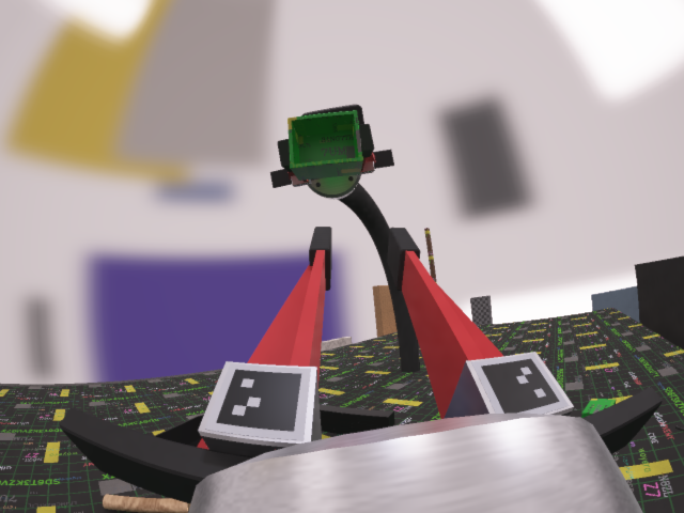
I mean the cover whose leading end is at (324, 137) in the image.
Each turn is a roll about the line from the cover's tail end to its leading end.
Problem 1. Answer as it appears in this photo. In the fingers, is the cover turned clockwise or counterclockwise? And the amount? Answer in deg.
5° clockwise
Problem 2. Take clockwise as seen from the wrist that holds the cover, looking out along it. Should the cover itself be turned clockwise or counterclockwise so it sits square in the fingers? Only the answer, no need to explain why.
clockwise
